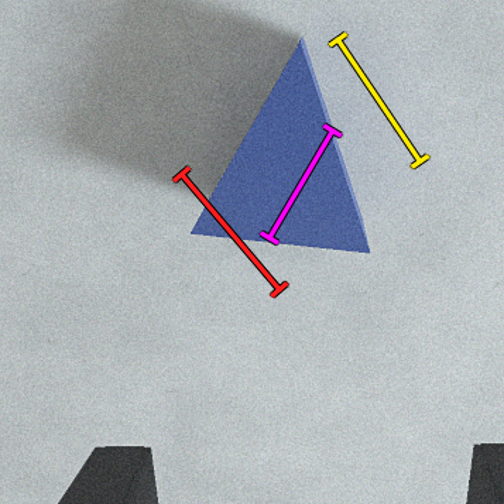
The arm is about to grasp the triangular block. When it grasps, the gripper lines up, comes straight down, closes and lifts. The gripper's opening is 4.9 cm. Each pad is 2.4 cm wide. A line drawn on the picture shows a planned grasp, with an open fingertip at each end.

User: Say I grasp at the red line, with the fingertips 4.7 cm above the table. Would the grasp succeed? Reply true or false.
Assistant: false
